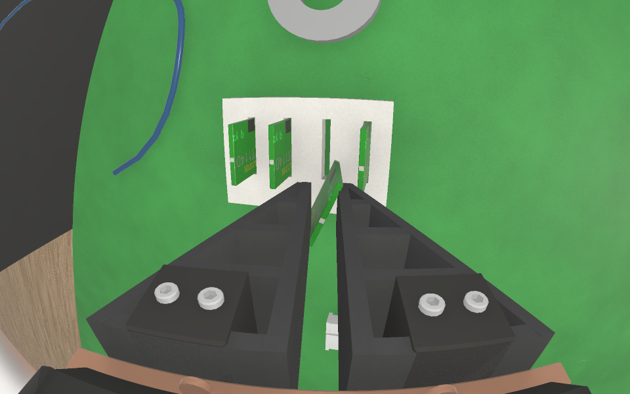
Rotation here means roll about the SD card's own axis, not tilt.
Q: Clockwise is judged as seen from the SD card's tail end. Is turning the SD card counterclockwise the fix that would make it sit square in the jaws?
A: Yes
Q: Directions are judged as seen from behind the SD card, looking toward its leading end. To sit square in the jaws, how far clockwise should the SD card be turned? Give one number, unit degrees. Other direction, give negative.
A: -23.4
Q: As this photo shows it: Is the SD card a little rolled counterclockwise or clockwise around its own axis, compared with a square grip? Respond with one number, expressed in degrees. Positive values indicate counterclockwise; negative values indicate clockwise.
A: -23.4
